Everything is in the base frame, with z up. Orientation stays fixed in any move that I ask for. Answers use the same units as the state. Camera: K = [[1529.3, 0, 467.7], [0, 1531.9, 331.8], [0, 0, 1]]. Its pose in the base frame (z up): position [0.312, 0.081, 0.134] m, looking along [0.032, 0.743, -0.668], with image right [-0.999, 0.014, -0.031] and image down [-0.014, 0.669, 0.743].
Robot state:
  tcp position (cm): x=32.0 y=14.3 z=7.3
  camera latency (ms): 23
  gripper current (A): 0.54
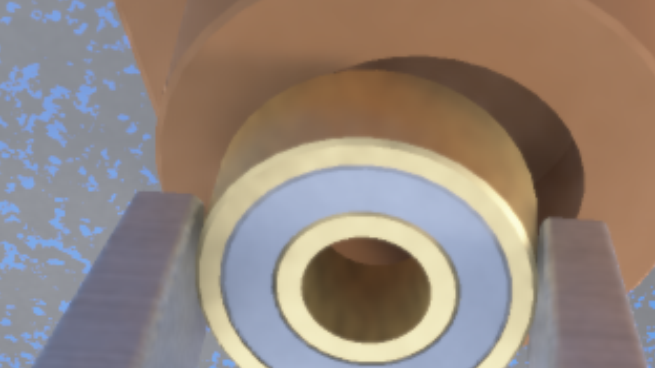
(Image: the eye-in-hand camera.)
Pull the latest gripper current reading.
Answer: 0.54 A

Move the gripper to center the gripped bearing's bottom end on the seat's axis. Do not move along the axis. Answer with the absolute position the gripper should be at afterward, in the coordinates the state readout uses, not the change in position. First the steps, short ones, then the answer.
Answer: Now at x=32.0 y=14.3 z=7.3
Move by x=-0.3 y=0.0 z=0.0
x: 32.0 - 0.3 = 31.7
y: 14.3 + 0.0 = 14.3
z: 7.3 + 0.0 = 7.3
Answer: x=31.7 y=14.3 z=7.3
